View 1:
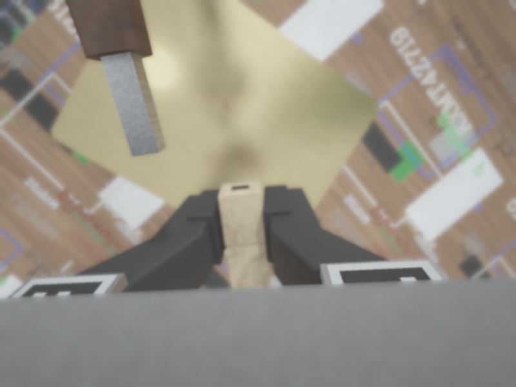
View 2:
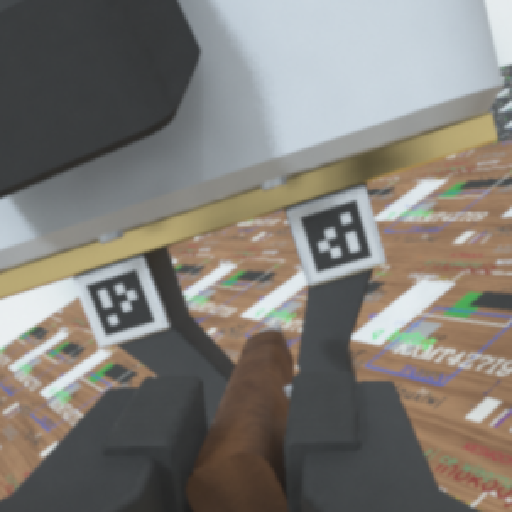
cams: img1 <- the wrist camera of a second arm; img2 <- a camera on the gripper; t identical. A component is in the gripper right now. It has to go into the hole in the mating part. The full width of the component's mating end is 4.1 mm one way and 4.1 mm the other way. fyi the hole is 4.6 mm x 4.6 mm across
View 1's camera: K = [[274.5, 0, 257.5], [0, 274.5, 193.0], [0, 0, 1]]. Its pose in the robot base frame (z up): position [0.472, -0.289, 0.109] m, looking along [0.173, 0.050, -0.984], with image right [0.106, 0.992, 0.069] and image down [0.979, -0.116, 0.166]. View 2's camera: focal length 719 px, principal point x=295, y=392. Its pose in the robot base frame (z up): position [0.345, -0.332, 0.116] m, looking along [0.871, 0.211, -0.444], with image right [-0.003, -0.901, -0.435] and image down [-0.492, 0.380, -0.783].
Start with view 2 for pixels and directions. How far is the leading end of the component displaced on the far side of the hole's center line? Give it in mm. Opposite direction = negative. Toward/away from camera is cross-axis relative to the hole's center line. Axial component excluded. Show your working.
View 2: tip at x=272, y=335, hole at x=285, y=448
View 1: tip at x=150, y=152, hole at x=240, y=187
Let g be the gap along the axis, d the offset away from view 2's camera, and s the offset to the right in view 2
s ≈ -6.3 mm
In view 2 it looks -21.1 mm out along the axis: 0.47 g + 0.88 d + 0.04 s = -21.1
In view 1 it looks 7.0 mm out along the axis: 0.97 g + 0.21 d + 0.15 s = 7.0
Solving: g = 15.1 mm, d = -31.7 mm
Answer: -31.7

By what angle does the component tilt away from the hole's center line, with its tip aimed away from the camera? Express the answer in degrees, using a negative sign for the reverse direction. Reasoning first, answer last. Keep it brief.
If it were straight, the component would be seen about 20° from end-on
It's seen about 15° from end-on
Its back end leans 20 - 15 = 5° closer to the camera, so its tip points farther from the camera
Answer: 5

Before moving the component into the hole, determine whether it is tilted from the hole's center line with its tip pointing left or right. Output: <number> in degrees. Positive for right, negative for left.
-1

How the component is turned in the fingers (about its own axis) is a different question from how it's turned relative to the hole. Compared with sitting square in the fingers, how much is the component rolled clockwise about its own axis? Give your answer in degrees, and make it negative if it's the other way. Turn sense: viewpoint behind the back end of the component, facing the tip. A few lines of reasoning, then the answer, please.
Across its tip, its midline runs from x=263, y=339 to x=282, y=332
Square in the fingers, that would run from x=262, y=336 to x=283, y=335
So it's rolled about 20° counterclockwise
Answer: -20
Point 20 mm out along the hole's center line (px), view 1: x=231, y=112
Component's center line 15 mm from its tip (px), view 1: x=118, y=44
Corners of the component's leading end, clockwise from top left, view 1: x=132, y=157, x=142, y=151, x=166, y=147, x=158, y=152
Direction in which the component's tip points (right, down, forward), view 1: [0.15, 0.93, 0.35]
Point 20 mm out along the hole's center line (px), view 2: x=279, y=494
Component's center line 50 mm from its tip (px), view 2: x=253, y=434
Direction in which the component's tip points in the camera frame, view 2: [0.02, -0.32, 0.95]
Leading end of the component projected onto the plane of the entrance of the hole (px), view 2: x=278, y=312
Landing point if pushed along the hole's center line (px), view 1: x=168, y=240
